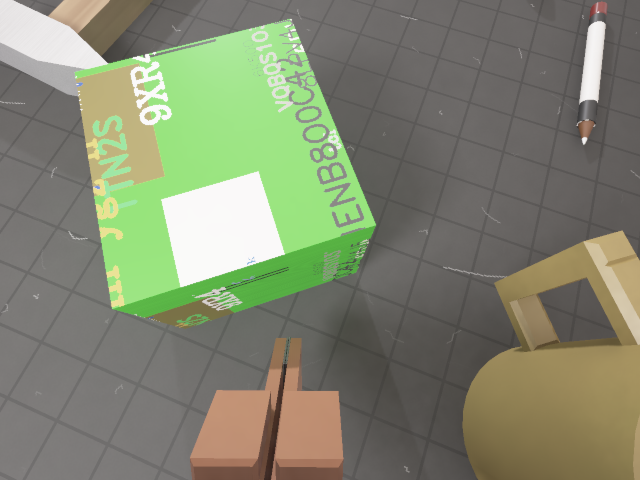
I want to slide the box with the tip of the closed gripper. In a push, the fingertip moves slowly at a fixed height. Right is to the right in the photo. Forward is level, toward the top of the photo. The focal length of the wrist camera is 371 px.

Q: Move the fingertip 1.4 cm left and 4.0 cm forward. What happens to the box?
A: It slides along with almost no turn.

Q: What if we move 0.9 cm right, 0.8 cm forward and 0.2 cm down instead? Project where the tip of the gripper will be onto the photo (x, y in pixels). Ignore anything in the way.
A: (315, 339)
